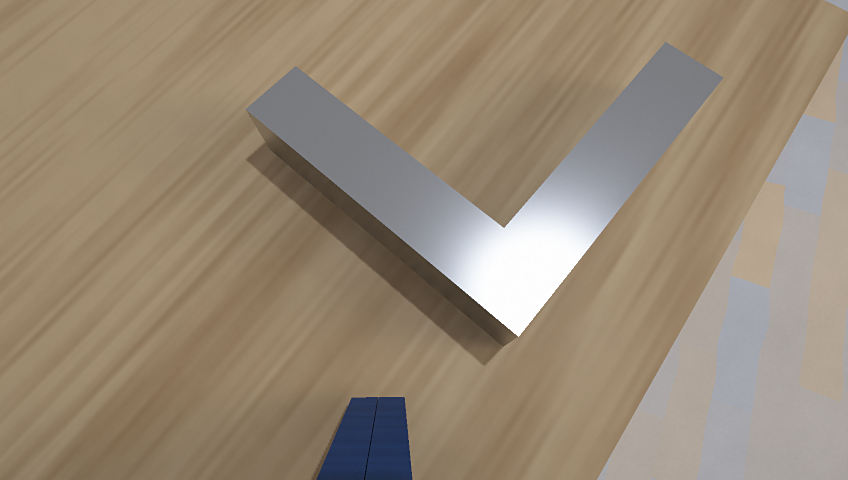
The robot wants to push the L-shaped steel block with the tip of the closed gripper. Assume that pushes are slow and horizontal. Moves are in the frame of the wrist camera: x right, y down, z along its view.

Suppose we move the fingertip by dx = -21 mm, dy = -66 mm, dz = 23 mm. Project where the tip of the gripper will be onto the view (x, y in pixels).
[313, 142]

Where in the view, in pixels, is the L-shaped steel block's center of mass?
[492, 187]

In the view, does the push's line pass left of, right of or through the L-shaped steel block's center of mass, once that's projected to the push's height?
Left of it

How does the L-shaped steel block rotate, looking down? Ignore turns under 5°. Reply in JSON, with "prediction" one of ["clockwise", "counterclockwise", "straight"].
{"prediction": "clockwise"}

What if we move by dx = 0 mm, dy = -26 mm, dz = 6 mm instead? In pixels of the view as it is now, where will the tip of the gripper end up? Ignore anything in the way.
[381, 292]

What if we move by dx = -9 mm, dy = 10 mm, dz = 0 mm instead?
[338, 446]

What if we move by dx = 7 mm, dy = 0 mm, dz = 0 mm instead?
[408, 405]
